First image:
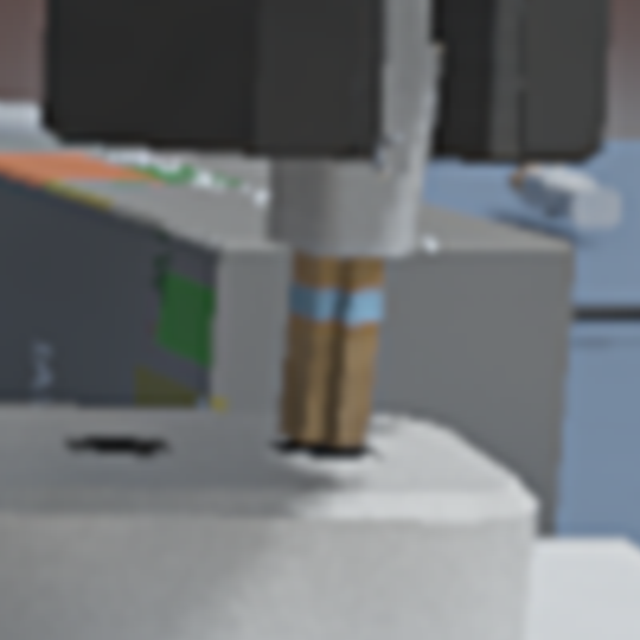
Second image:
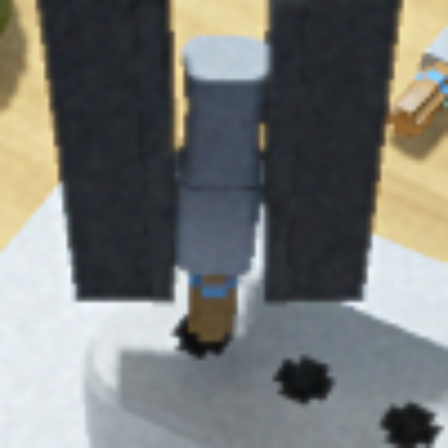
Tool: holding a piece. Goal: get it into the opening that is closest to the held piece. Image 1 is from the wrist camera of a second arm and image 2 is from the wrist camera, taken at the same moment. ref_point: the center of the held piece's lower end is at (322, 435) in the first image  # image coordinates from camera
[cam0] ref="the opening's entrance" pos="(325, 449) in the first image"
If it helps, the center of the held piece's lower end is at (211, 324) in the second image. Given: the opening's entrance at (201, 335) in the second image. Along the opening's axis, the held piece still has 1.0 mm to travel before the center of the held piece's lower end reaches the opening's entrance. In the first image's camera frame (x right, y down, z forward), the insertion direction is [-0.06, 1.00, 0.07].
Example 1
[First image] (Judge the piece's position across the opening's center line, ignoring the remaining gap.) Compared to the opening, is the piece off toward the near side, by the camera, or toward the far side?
Toward the near side, 1.2 mm.

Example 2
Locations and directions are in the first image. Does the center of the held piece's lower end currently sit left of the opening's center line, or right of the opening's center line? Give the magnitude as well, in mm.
left, 0.2 mm

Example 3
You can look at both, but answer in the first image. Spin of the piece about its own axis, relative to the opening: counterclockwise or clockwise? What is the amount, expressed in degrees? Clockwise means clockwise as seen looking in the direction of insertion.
counterclockwise, 28°

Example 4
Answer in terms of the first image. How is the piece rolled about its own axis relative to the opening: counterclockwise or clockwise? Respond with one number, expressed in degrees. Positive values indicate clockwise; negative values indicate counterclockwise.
-28
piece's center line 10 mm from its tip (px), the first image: (337, 274)
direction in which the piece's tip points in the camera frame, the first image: [-0.08, 0.99, 0.10]
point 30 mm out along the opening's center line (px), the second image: (211, 145)
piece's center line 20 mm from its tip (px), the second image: (218, 197)
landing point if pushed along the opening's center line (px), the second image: (210, 330)
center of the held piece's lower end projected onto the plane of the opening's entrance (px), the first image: (321, 452)

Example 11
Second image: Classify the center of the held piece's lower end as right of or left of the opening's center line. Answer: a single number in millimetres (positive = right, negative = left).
1.0

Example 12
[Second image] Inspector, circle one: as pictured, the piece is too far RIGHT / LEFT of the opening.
Right
